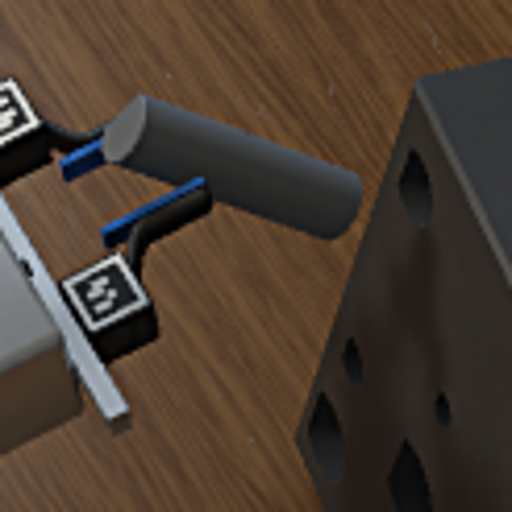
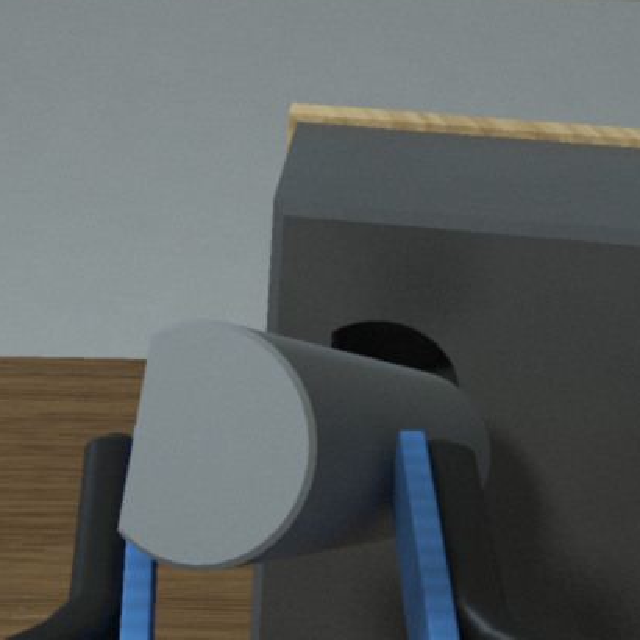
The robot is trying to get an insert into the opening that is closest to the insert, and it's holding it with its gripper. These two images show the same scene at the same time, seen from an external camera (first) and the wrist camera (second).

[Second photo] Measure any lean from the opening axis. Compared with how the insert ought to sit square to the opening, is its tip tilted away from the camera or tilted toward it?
Away from the camera
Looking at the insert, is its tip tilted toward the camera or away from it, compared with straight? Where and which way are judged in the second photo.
away
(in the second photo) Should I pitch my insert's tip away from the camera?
No.
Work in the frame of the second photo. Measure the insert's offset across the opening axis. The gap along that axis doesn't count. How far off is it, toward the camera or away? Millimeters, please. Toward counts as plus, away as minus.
+5 mm
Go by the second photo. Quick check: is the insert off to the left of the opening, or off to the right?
It's off to the right.
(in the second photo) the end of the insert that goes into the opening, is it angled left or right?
right
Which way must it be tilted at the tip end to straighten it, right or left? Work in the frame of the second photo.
left
